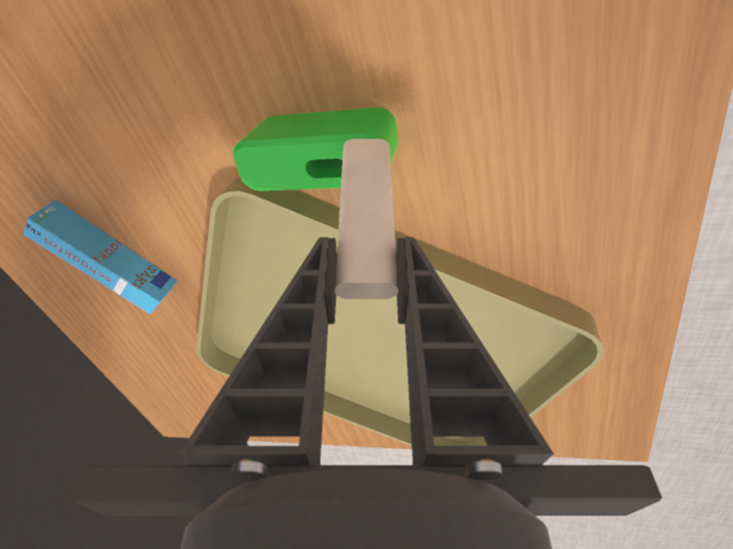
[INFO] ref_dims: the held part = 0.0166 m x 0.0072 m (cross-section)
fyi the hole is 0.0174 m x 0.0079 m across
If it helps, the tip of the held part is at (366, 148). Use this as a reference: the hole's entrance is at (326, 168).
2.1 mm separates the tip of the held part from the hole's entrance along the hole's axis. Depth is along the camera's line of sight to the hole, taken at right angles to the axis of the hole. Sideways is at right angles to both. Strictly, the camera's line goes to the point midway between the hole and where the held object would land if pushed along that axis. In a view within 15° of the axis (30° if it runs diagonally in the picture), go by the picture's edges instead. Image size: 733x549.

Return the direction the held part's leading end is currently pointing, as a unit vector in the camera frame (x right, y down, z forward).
[0.00, -0.77, 0.64]
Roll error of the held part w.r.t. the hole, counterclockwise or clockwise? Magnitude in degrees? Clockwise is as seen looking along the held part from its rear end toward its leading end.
Clockwise, 9.2°
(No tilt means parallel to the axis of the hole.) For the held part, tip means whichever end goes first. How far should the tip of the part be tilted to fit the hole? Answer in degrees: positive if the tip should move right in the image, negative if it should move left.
+15.2°
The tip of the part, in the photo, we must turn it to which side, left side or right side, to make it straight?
right
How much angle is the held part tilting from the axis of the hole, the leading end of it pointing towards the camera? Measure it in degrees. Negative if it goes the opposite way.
3.5
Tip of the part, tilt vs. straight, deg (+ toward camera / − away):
3.5°
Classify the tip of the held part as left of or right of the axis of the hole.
Right
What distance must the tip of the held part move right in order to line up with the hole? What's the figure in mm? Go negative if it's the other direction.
-9.0
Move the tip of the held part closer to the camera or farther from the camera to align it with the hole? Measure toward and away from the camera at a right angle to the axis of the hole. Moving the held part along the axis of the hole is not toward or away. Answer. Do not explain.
Farther
